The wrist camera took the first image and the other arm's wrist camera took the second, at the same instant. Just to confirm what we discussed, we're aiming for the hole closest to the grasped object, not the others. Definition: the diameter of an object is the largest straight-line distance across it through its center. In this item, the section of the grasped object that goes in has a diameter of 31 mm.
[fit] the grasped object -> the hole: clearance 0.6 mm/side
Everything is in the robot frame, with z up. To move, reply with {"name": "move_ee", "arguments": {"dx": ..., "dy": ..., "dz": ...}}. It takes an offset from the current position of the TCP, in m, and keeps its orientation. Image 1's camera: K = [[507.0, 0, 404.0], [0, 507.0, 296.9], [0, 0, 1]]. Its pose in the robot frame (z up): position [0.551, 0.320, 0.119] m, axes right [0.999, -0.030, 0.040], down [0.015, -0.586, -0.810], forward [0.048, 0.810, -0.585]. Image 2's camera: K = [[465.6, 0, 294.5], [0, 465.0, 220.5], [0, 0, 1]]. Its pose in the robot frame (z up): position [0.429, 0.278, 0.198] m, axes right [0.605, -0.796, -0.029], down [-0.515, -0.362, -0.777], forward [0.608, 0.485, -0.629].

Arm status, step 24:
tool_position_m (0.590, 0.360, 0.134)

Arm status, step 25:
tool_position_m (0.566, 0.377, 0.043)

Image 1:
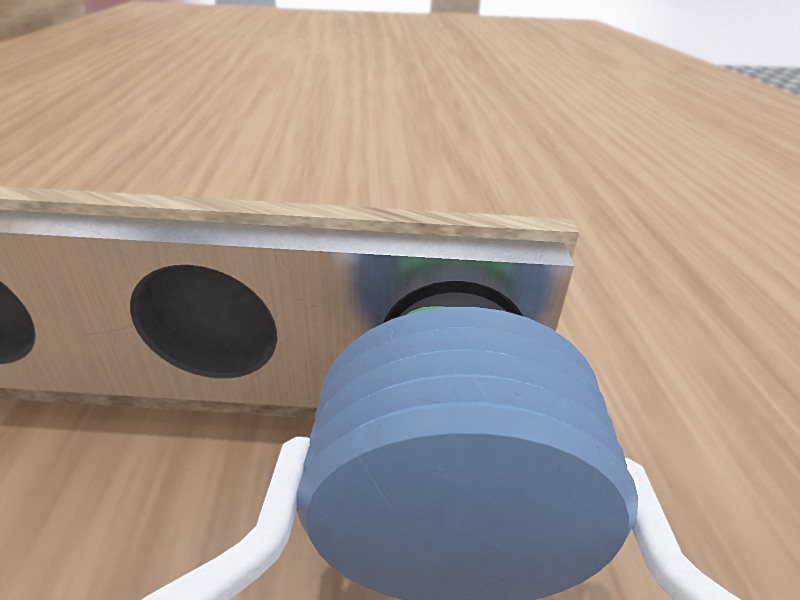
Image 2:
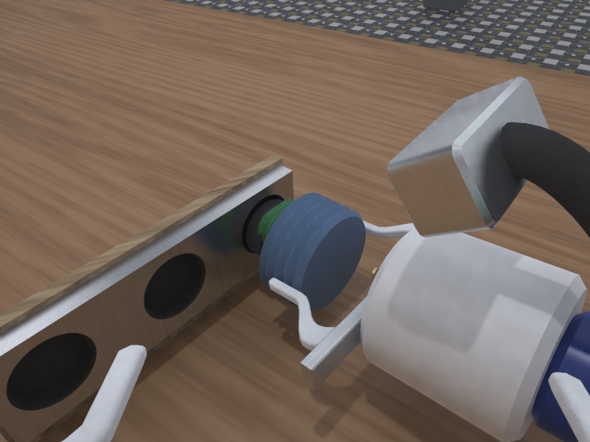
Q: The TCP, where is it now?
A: (0.566, 0.377, 0.043)
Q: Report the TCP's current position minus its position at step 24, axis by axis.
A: (-0.024, 0.017, -0.091)
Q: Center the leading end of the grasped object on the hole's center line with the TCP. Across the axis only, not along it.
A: {"name": "move_ee", "arguments": {"dx": 0.000, "dy": 0.000, "dz": 0.000}}
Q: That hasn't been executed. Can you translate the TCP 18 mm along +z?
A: {"name": "move_ee", "arguments": {"dx": 0.000, "dy": 0.000, "dz": 0.018}}
